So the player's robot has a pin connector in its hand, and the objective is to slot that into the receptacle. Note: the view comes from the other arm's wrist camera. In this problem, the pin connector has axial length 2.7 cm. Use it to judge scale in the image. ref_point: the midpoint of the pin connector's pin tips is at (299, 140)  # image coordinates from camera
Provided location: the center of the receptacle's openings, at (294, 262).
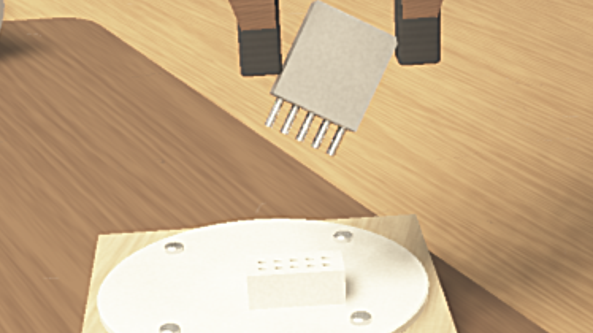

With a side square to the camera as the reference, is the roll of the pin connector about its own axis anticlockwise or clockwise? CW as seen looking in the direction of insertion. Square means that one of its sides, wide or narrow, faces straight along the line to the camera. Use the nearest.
Anticlockwise

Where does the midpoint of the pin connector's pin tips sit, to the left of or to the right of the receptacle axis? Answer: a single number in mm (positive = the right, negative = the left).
2.4

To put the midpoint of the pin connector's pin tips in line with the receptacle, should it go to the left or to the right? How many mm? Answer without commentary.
2.4 mm left

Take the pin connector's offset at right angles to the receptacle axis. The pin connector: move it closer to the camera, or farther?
Farther

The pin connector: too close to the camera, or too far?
Too close

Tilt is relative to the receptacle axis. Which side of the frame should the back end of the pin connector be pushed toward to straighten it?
Left

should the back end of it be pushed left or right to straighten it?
left

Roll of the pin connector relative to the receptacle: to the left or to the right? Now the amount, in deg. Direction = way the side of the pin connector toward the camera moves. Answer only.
0°

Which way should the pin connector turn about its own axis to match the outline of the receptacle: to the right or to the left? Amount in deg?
0°

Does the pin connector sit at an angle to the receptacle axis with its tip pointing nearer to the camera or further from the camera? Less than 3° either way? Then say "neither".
Nearer

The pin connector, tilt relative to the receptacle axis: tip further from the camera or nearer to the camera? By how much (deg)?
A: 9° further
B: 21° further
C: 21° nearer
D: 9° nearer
C

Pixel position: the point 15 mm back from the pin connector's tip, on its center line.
(330, 73)

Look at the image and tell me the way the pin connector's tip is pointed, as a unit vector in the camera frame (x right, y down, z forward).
[-0.42, 0.91, 0.06]

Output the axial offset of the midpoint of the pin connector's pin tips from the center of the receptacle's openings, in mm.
32.3

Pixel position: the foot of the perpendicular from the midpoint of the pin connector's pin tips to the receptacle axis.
(286, 123)

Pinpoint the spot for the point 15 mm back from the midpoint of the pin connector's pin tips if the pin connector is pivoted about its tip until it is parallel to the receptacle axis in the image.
(295, 70)

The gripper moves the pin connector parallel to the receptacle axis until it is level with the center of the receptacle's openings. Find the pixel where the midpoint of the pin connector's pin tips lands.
(306, 283)
